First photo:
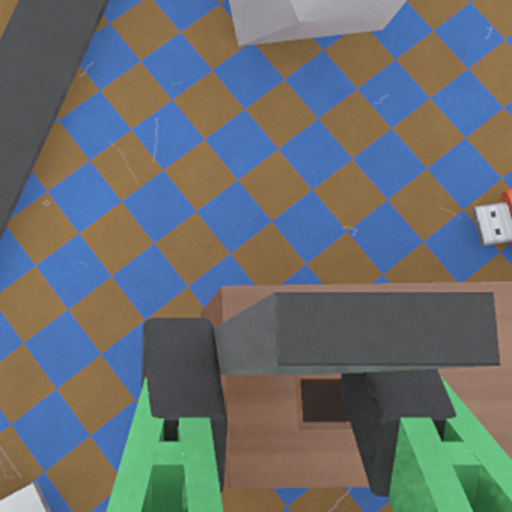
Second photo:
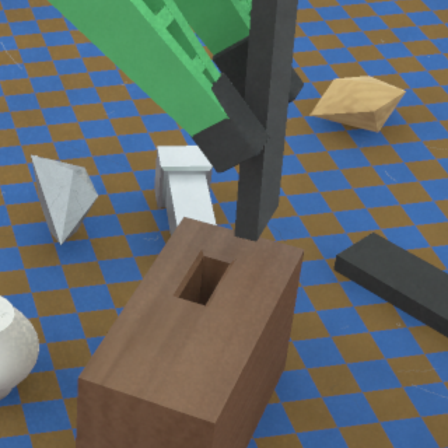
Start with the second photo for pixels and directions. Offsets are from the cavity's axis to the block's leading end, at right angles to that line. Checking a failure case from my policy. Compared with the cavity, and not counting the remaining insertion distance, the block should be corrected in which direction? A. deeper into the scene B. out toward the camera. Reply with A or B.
B
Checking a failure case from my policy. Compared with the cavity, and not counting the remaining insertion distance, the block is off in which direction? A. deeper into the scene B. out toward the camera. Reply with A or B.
A
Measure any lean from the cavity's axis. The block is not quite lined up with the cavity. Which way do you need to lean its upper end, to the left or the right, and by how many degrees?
To the right, 2°
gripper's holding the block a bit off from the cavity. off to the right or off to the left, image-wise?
to the right
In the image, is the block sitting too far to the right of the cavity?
Yes
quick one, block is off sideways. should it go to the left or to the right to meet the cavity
to the left
